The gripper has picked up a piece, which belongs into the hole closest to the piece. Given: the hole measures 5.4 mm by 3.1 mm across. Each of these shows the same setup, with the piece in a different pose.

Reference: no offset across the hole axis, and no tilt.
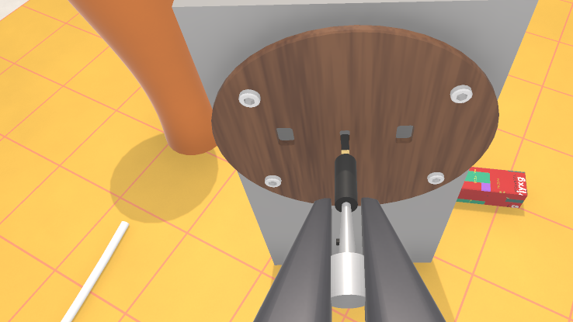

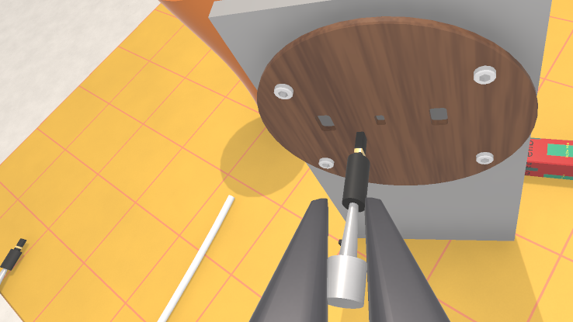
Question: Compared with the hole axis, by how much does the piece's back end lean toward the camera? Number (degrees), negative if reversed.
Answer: 0

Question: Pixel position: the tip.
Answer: (361, 135)

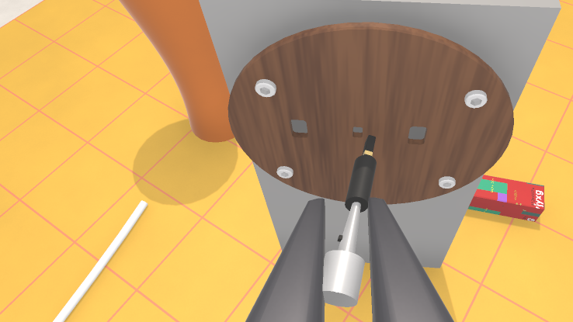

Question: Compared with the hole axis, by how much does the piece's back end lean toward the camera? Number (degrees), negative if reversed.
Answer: 0

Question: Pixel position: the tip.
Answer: (370, 139)
